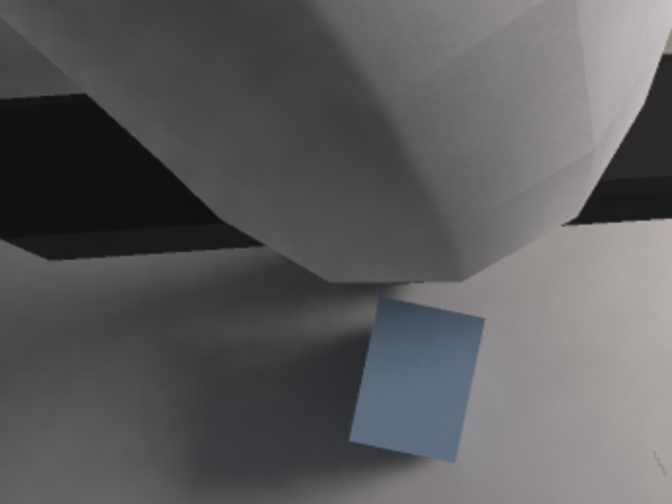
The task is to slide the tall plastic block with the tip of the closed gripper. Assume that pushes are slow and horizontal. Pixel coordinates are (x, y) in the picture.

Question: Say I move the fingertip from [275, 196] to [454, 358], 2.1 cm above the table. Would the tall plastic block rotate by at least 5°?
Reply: Yes
